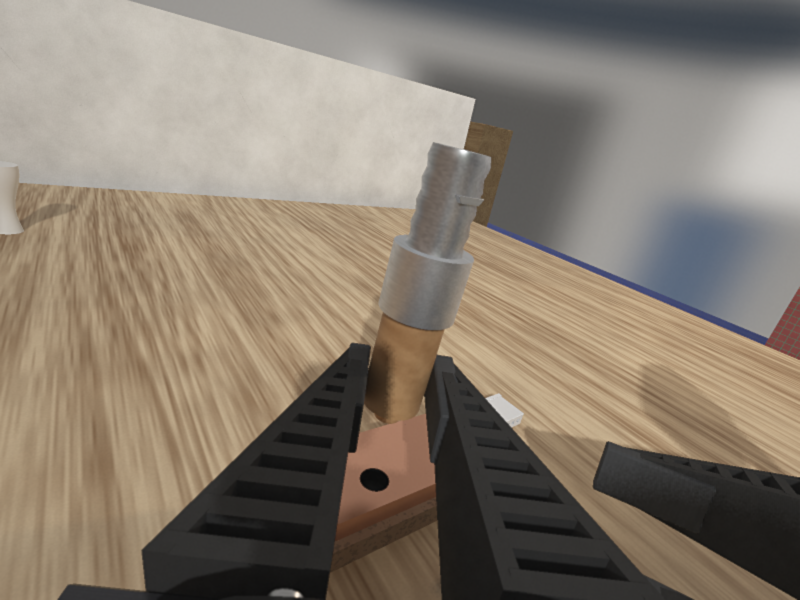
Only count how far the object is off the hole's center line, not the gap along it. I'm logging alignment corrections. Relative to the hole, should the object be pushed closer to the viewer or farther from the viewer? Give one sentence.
It should be pushed closer to the viewer.
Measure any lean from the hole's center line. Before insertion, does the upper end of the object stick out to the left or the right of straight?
right
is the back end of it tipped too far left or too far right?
right
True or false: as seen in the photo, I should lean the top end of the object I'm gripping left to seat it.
True
